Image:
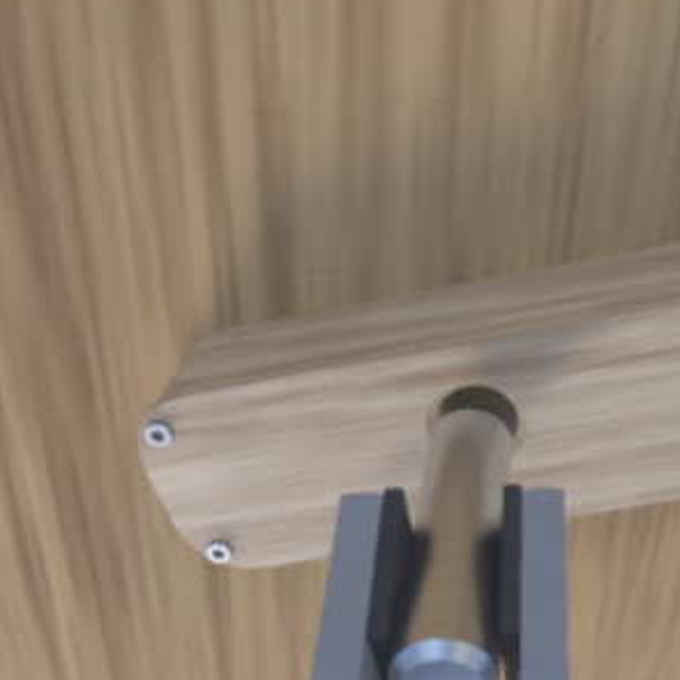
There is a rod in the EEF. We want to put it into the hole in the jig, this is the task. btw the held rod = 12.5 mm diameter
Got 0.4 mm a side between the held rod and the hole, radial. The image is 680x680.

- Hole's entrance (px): (476, 425)
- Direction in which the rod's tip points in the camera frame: [-0.01, -0.54, 0.84]
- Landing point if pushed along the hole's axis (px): (473, 420)

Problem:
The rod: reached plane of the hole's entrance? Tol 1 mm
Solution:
No

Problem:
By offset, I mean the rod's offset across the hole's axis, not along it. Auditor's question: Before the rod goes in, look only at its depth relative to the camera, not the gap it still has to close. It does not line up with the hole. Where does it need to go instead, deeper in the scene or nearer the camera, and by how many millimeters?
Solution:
Deeper in the scene, 1.0 mm

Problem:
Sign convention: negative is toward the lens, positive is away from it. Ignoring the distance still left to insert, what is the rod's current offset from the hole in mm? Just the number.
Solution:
-1.0
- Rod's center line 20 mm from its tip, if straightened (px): (462, 521)
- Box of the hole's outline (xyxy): [435, 390, 518, 459]
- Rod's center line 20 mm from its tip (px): (462, 521)

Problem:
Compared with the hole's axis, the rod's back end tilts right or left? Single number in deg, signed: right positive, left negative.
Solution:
0

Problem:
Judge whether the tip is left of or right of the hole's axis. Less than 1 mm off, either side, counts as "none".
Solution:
none
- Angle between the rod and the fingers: 16°
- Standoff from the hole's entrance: 5.1 mm
